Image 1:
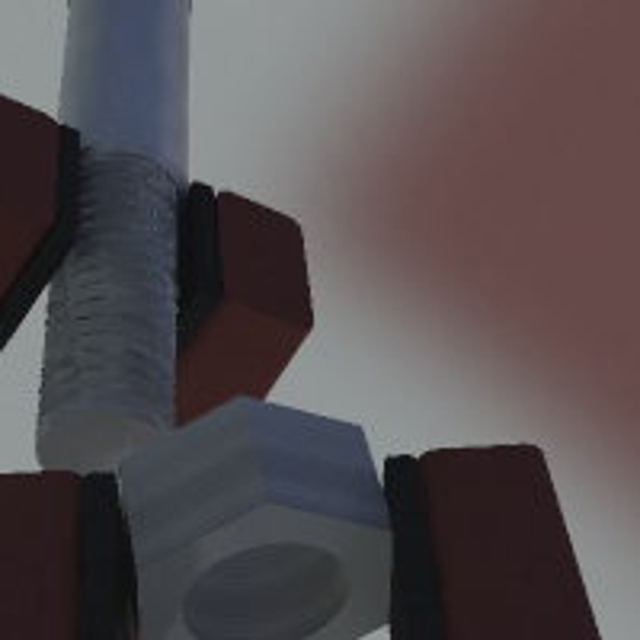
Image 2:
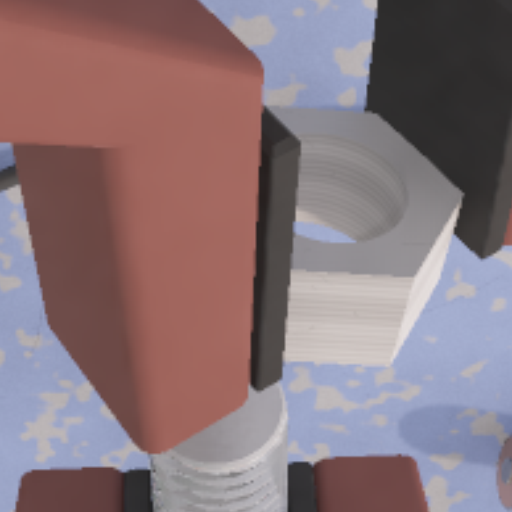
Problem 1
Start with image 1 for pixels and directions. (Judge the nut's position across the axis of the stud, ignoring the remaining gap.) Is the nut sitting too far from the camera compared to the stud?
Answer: No
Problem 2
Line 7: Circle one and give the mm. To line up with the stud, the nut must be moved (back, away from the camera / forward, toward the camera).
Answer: Back, away from the camera, 2.9 mm
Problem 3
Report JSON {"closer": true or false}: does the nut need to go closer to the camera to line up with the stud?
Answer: {"closer": false}
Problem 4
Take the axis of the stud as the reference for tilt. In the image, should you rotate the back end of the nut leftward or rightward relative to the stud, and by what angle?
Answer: Leftward, 10.1°
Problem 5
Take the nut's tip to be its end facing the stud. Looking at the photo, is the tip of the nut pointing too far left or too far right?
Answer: It's pointing too far left.
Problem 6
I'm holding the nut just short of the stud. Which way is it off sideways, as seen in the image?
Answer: Right.
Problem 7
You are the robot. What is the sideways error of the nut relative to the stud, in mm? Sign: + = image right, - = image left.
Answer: +9.3 mm
